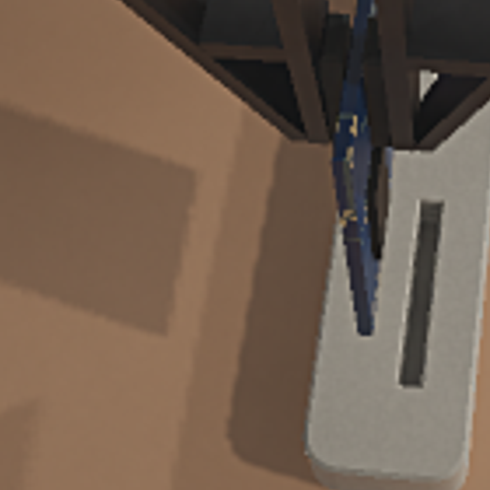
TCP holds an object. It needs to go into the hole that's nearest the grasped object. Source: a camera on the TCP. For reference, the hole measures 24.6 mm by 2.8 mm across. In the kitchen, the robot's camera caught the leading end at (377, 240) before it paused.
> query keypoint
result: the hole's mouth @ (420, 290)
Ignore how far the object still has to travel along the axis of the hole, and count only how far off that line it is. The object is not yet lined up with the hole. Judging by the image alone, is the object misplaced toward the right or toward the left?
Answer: Toward the left
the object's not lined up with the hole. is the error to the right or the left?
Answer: to the left
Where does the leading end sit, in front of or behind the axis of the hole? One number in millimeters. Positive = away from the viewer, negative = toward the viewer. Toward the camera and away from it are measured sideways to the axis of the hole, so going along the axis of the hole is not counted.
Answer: 0.6
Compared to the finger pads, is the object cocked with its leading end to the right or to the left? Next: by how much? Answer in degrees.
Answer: 0 deg
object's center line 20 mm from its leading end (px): (368, 147)
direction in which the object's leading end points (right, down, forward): [-0.07, 0.48, 0.87]
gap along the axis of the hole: 13.0 mm
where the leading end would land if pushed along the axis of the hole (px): (382, 288)
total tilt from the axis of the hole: 0 deg
